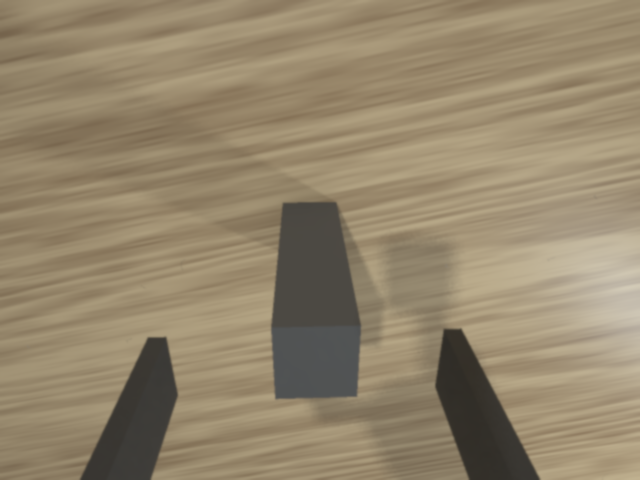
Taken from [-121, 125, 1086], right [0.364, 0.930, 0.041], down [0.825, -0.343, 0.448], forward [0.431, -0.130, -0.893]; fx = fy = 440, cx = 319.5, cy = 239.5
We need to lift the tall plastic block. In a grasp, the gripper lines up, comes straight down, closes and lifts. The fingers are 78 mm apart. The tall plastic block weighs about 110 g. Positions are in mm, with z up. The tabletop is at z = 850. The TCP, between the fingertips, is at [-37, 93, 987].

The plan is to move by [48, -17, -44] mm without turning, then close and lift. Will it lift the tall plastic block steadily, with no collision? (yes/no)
no

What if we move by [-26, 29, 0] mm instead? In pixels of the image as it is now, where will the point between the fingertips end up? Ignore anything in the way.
[374, 257]

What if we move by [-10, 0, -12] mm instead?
[294, 314]

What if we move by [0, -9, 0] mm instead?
[279, 371]

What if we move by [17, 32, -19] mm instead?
[412, 329]

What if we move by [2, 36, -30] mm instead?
[403, 272]

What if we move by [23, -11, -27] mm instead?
[302, 364]

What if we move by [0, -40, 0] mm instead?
[186, 402]

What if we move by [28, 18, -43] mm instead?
[373, 324]
